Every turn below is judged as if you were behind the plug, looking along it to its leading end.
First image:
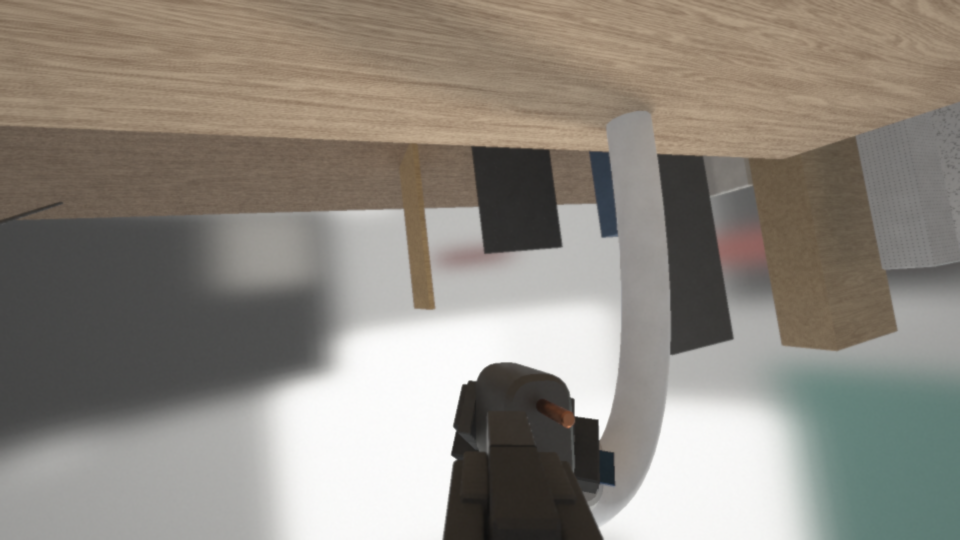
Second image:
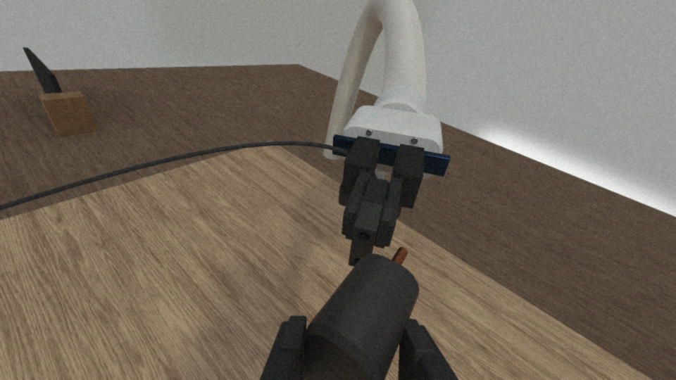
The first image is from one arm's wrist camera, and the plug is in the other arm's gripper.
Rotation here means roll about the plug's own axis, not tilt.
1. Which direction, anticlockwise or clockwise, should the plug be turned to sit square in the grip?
anticlockwise
